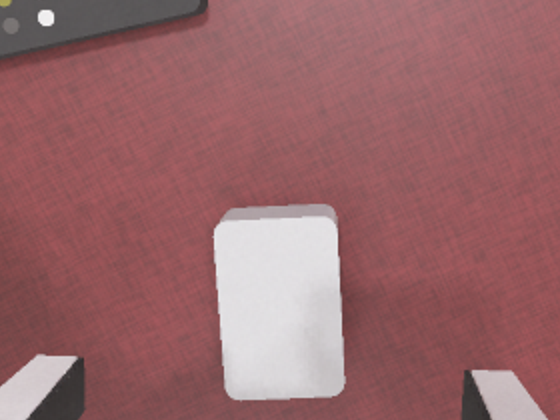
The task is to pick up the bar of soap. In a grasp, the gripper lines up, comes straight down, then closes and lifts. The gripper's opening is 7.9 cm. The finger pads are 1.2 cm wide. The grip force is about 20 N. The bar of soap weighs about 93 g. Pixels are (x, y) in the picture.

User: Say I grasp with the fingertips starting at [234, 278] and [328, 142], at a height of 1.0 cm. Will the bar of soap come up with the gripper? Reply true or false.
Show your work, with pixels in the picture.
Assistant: Way in: a finger hits the bar of soap at [218, 283].
Answer: false
